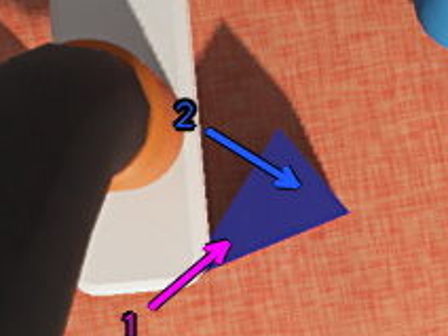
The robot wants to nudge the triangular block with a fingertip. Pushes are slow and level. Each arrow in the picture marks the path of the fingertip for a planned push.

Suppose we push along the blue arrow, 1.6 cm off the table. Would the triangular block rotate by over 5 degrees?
Yes.

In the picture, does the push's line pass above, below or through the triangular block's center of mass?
Above it

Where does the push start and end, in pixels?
From (209, 131) to (295, 185)
